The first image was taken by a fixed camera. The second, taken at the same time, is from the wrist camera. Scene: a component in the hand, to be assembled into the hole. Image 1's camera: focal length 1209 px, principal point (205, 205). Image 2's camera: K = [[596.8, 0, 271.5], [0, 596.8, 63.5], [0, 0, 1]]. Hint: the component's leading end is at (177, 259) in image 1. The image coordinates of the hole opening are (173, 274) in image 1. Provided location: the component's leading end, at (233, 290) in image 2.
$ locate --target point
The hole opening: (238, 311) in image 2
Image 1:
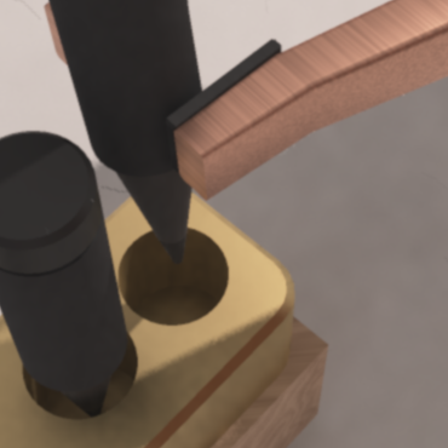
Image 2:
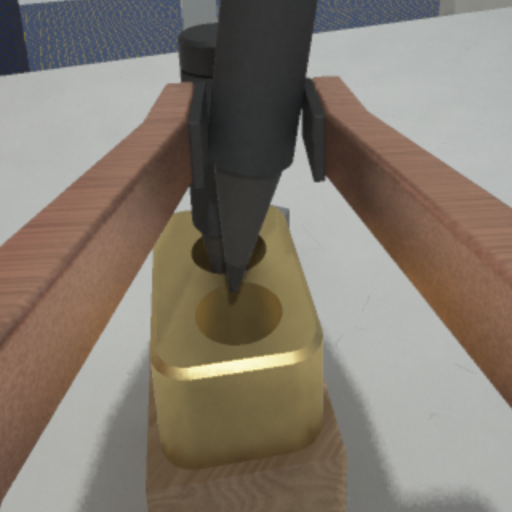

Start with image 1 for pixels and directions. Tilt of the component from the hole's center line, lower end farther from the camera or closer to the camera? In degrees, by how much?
Closer, 7 degrees
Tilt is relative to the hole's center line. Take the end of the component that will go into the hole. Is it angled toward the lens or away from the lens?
Toward the lens
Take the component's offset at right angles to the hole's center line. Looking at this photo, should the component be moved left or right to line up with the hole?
It should be moved left.
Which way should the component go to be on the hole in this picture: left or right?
left
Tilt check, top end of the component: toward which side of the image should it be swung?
Right
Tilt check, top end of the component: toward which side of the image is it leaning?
Left
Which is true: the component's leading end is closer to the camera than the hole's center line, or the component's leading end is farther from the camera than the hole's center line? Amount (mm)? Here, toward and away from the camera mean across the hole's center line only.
Closer, 0.5 mm
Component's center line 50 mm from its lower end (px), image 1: (135, 71)
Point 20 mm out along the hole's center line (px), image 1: (167, 222)
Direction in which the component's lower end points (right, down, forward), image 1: [0.11, 0.60, 0.79]
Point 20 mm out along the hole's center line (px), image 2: (235, 241)
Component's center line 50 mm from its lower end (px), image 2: (257, 95)
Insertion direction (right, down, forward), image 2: [0.03, 0.94, 0.33]
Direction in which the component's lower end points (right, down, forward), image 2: [-0.12, 0.93, 0.33]
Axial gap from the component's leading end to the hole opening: 6.9 mm
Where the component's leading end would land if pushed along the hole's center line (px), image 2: (234, 313)
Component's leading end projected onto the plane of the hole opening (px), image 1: (179, 276)
